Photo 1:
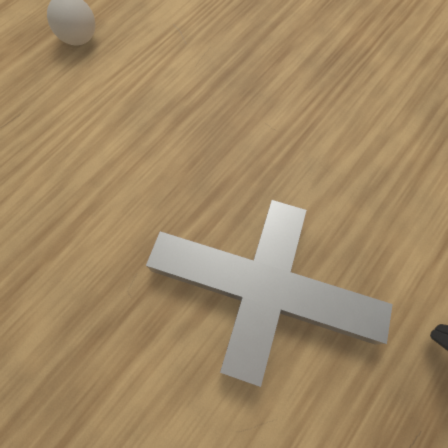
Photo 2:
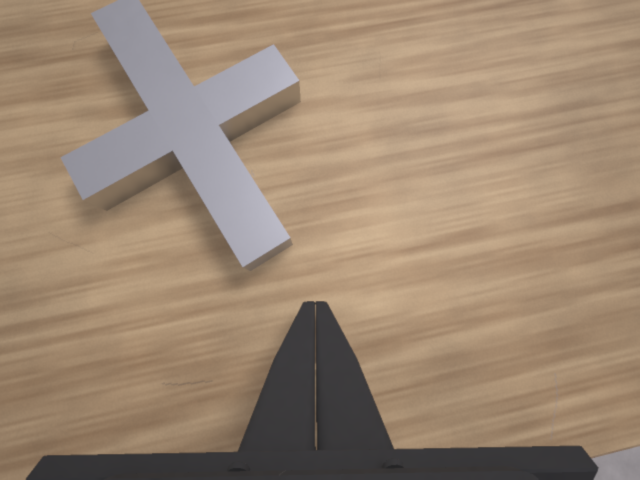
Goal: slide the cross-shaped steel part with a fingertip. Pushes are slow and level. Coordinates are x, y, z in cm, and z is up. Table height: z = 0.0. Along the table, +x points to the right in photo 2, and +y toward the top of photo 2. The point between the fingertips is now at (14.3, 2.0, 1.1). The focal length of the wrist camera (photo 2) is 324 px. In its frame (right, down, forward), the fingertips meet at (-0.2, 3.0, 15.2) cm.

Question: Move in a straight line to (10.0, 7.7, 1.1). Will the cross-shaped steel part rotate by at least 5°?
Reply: No.

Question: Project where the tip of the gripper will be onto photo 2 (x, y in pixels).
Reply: (230, 186)

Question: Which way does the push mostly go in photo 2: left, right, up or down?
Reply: up

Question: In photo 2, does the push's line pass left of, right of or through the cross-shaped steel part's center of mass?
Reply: Through it

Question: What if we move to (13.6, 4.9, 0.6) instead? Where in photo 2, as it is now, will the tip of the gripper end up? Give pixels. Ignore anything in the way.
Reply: (302, 244)

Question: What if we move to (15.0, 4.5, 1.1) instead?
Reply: (331, 251)

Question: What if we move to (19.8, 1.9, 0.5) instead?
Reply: (427, 305)
